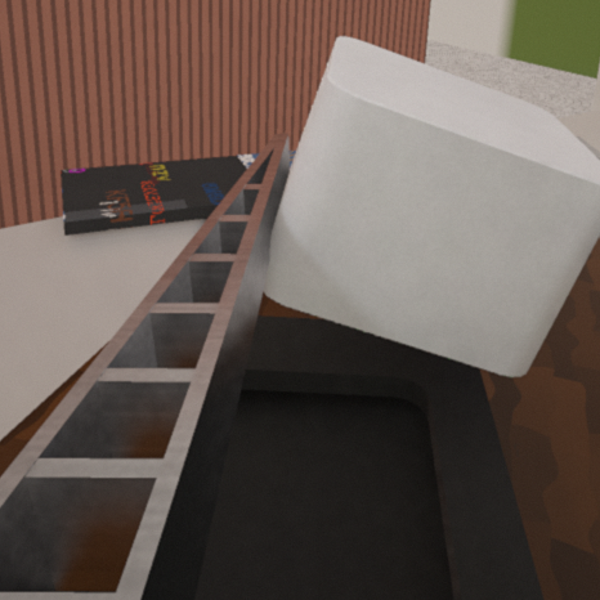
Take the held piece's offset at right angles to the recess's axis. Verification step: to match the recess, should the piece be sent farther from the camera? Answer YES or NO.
NO
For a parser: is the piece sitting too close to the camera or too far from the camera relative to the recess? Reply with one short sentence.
It is too far from the camera.
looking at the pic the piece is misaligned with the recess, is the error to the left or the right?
to the right
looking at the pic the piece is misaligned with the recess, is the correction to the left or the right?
to the left
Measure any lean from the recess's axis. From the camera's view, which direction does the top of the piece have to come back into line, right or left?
Left
